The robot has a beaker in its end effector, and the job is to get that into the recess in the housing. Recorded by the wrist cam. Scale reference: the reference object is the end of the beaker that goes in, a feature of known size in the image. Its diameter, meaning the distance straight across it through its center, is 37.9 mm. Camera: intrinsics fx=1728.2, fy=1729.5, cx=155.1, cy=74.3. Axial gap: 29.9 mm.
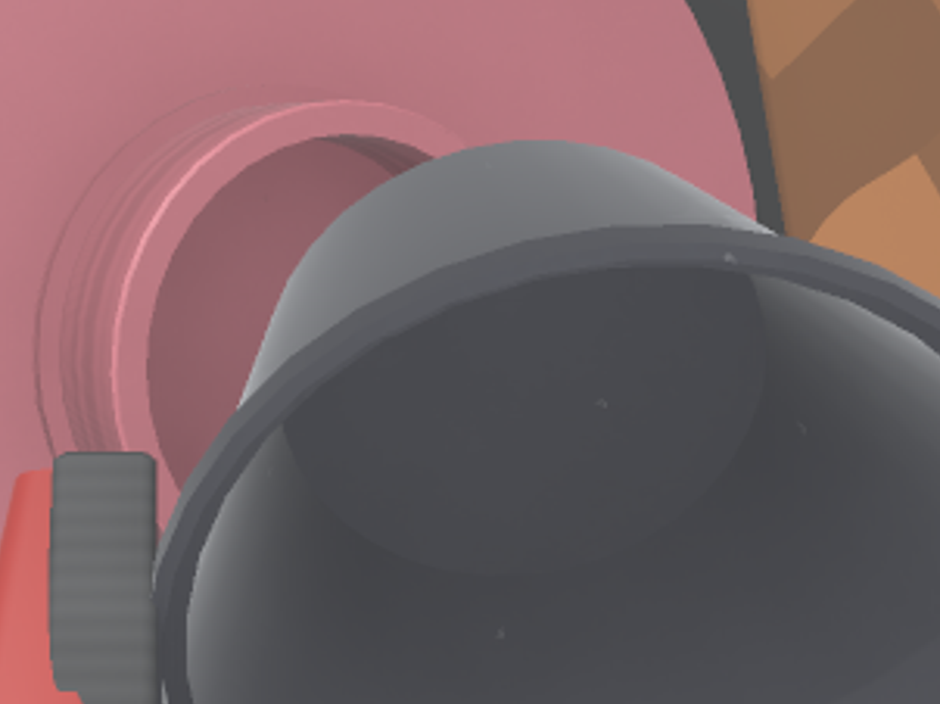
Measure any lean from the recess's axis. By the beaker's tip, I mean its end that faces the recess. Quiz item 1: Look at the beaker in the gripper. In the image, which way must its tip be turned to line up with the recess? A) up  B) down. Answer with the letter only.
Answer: B
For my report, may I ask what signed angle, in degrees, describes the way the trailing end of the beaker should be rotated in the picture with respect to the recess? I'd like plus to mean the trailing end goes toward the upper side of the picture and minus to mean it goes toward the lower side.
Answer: +30°
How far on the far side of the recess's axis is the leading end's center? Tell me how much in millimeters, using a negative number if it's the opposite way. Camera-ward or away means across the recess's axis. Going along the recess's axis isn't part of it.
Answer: -3.3
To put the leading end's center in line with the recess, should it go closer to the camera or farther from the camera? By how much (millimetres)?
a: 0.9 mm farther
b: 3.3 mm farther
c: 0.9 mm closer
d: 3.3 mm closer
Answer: b
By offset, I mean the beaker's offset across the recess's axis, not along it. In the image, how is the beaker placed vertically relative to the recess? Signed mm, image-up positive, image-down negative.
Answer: +1.6 mm
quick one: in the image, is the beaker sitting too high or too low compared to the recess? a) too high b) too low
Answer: a
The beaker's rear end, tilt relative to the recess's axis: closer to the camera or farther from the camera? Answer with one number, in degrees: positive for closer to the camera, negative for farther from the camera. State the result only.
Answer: 17
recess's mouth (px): x=351, y=357
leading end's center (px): x=518, y=371
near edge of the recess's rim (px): x=151, y=316
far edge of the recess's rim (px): x=533, y=393
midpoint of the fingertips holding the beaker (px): x=573, y=524
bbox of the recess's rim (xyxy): [147, 134, 536, 582]
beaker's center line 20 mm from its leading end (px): x=579, y=543
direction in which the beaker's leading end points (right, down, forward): [0.00, -0.39, 0.92]
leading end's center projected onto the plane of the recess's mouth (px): x=323, y=333
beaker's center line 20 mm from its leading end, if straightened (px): x=702, y=407
